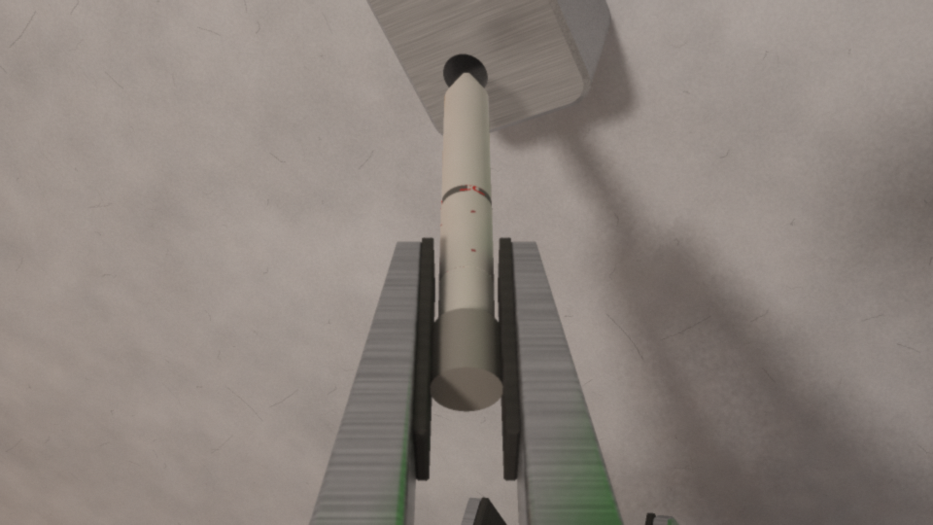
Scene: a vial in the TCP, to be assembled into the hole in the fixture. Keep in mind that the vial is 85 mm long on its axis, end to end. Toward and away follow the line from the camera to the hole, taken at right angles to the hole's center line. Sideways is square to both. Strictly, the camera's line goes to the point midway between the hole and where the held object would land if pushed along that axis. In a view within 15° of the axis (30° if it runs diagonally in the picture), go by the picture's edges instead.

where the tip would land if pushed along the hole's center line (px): (478, 56)
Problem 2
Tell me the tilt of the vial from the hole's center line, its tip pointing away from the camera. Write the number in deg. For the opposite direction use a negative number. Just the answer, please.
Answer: 0
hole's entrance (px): (465, 75)
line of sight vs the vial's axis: 34°
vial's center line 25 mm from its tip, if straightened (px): (435, 132)
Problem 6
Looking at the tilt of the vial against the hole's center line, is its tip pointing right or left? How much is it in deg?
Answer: 16° left
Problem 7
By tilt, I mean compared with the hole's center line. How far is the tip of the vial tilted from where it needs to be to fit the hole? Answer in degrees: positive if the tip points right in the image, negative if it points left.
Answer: -16°
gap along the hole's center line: 11.1 mm
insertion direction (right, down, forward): [0.25, -0.59, 0.77]
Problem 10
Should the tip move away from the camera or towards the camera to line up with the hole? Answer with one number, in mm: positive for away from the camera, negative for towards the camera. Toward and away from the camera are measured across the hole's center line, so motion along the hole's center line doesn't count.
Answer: 6.0
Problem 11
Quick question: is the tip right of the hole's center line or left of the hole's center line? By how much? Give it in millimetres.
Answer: 0.4 mm right
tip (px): (466, 77)
